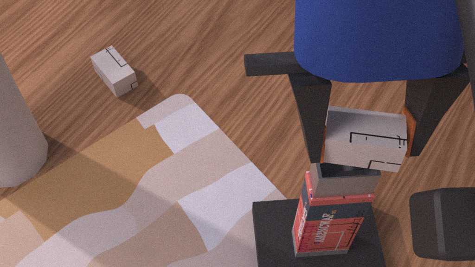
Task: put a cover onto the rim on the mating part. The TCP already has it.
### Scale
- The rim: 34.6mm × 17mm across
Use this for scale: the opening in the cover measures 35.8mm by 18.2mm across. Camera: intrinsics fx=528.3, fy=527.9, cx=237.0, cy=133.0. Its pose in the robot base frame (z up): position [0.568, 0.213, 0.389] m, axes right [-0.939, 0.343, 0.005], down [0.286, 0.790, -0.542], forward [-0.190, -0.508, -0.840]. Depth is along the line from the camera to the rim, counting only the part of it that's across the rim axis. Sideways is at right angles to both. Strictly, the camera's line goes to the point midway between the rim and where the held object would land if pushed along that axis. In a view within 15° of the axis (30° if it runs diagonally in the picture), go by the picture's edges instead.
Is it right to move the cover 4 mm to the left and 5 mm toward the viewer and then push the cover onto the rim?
Not yet. Swing the cover's top 3 degrees to the right and 4 degrees toward the viewer, pivoting on its lower end. Twist it 15 degrees anticlockwise, as seen from its top. Then make that move, and guide it straight on.
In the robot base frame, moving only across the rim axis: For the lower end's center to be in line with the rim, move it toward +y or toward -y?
+y
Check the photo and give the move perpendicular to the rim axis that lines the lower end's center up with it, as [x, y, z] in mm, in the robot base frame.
[6.2, 1.3, 0.0]
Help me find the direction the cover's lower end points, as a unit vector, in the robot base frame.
[0.01, 0.08, -1.00]
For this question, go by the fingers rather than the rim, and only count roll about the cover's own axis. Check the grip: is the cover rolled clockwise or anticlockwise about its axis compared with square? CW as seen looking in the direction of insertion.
clockwise
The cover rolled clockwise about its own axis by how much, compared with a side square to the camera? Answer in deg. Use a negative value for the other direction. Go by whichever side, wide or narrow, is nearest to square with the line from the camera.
-11
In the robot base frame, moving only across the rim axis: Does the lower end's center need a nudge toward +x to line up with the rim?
yes
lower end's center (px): (359, 150)
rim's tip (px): (347, 164)
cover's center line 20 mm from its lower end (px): (366, 127)
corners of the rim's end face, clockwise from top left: (313, 152), (374, 148), (381, 175), (318, 179)
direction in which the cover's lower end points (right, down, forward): [0.01, 0.61, 0.80]
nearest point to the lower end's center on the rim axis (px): (350, 155)
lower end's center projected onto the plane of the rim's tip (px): (356, 158)
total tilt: 5 degrees
